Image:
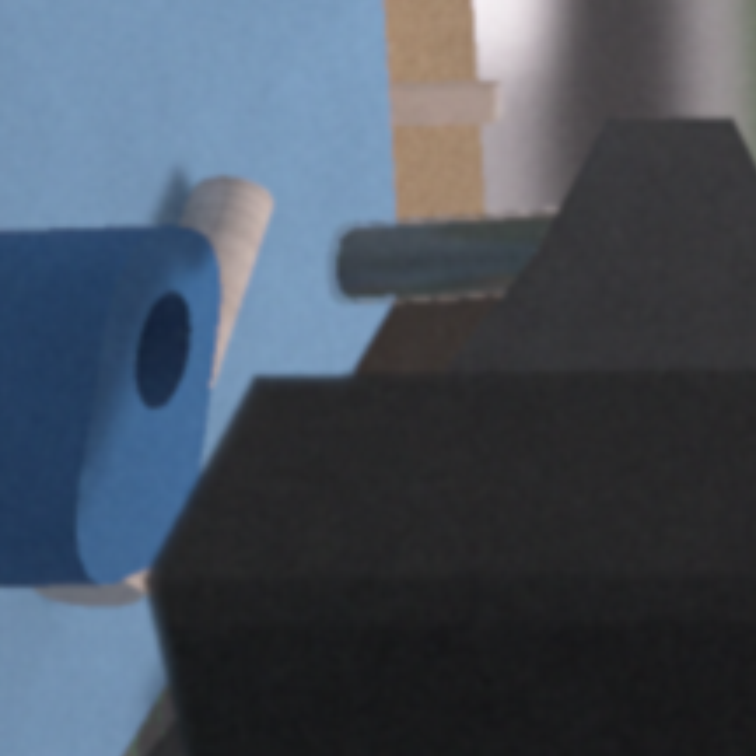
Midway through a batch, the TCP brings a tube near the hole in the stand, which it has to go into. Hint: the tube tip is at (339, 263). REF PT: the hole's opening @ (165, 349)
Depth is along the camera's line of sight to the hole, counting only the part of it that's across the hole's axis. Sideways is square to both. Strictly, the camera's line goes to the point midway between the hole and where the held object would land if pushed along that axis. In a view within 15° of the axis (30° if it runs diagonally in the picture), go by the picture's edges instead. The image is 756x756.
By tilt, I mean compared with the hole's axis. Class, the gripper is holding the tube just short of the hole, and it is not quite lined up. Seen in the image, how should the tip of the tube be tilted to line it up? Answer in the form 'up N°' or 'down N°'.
up 1.8°
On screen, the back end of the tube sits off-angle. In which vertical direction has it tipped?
Up
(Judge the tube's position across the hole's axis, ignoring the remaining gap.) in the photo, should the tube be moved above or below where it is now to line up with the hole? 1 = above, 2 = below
2
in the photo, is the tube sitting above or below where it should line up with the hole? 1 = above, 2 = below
1
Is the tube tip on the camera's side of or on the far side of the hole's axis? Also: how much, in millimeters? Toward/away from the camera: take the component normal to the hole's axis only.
9.0 mm to the far side
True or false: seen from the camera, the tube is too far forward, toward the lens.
False
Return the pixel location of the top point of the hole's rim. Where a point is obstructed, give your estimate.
(172, 290)
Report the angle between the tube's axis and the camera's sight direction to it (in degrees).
71.5
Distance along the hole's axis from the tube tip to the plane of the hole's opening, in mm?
13.9 mm
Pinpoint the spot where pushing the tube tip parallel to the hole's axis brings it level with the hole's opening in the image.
(215, 267)
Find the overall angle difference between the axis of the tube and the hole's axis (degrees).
1.8
